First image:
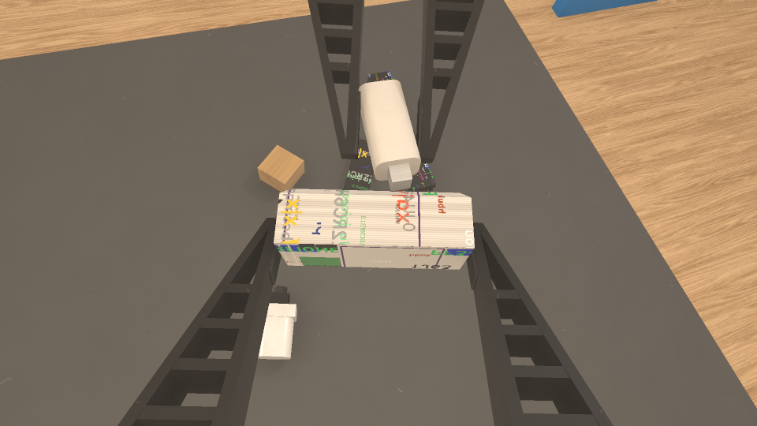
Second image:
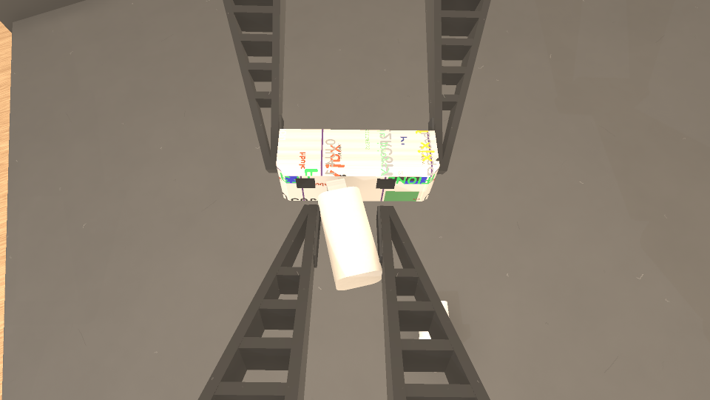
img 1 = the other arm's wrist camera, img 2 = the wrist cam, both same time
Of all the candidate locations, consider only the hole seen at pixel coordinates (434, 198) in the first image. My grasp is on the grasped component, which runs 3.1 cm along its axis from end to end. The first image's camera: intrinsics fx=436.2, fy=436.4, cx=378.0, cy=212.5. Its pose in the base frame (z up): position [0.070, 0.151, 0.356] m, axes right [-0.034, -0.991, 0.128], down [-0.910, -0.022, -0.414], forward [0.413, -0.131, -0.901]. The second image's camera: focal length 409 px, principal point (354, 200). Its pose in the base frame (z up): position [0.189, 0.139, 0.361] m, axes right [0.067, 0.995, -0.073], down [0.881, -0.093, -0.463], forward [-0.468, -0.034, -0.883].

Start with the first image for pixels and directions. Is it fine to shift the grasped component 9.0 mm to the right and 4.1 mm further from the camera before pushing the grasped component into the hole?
No. Swing the grasped component's tail end 12 degrees to the right, pivoting on its leading end. Then make that move, and guide it straight in.

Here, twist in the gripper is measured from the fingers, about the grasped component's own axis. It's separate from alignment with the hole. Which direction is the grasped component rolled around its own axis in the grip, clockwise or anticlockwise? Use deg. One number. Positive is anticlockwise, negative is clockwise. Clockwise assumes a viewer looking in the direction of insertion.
0

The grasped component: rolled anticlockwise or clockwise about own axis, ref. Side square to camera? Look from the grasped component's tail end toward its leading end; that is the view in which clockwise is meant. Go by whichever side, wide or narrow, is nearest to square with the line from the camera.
Anticlockwise

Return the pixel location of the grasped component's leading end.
(401, 185)

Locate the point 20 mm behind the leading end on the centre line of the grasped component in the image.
(386, 124)

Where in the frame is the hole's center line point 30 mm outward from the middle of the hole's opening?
(431, 108)

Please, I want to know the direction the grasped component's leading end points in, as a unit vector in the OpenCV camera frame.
[0.20, 0.91, -0.38]

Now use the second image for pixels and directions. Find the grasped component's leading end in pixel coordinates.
(335, 184)

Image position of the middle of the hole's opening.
(305, 183)

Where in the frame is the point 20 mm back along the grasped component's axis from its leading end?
(350, 243)

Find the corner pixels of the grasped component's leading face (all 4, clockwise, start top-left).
(326, 181), (344, 177), (344, 187), (326, 190)

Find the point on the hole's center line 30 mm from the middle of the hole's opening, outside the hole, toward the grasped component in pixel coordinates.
(300, 274)

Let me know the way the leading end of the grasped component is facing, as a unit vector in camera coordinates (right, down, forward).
[-0.23, -0.85, 0.48]

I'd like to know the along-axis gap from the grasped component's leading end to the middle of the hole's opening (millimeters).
2.4

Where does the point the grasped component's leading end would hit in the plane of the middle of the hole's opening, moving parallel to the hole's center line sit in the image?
(335, 178)

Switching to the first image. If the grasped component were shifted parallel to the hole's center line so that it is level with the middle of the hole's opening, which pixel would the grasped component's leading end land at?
(401, 193)
